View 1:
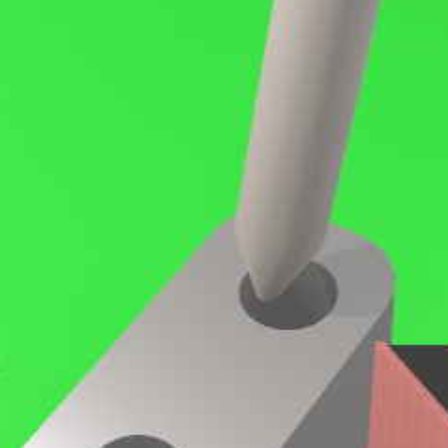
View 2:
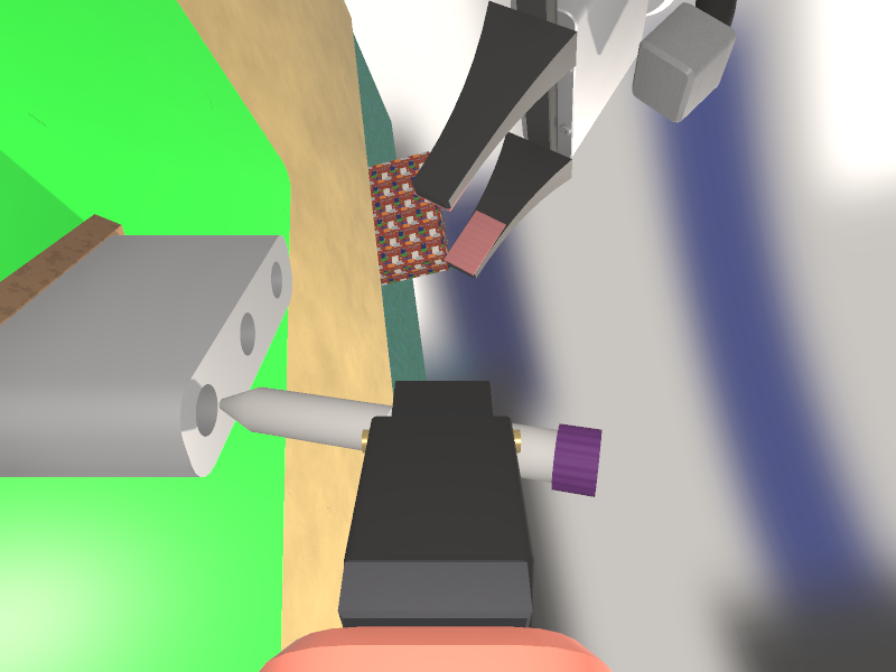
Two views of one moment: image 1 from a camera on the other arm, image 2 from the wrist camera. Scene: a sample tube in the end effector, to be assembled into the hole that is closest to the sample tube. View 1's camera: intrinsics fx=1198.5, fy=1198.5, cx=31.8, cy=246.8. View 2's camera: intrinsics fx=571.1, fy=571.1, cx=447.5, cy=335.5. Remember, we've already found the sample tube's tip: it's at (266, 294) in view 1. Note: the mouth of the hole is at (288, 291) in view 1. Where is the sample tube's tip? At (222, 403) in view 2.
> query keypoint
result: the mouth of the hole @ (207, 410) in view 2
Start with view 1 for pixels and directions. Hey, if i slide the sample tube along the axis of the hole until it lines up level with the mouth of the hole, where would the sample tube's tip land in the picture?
(267, 306)
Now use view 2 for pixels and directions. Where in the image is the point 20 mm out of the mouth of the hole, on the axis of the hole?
(279, 410)
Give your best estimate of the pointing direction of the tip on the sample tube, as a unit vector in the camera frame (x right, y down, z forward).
[-0.96, -0.10, 0.26]
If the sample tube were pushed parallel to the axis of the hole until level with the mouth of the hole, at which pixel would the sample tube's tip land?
(213, 403)
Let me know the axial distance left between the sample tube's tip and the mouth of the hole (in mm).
2.8 mm
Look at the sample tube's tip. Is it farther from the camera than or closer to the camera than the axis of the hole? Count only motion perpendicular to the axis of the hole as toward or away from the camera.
Farther
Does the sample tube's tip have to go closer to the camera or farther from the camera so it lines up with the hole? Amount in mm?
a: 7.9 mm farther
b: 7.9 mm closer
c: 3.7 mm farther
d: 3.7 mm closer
d
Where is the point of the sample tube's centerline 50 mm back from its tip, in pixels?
(386, 429)
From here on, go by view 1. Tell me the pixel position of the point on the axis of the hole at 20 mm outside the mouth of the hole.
(283, 198)
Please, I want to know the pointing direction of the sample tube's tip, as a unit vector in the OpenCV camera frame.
[-0.04, 0.80, 0.60]
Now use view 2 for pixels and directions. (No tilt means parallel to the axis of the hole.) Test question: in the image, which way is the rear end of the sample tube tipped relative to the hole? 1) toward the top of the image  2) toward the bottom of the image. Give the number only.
2
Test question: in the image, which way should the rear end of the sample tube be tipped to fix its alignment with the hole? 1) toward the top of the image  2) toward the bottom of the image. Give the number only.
1
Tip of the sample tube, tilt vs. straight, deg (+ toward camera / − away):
-14.4°
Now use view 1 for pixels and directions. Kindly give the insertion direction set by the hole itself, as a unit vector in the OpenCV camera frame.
[0.18, 0.67, 0.72]
